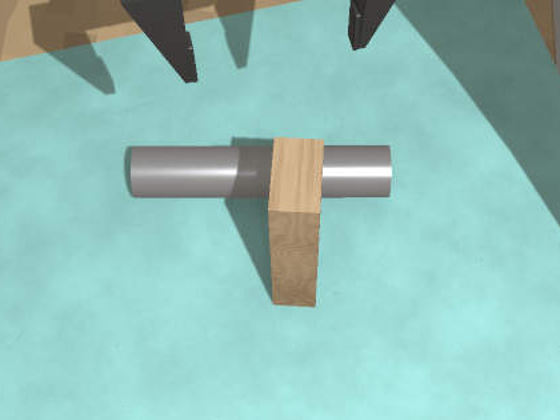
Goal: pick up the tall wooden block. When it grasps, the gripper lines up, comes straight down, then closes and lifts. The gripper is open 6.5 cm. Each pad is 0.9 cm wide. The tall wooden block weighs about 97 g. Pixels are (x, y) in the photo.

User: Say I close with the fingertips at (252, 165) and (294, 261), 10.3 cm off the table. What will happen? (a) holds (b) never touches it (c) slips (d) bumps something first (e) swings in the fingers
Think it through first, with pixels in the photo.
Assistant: Way in: clear.
The fingers overlap it by 2.5 cm from their tips.
They meet a corner or a slope.
That's too steep for friction to hold.
Answer: c
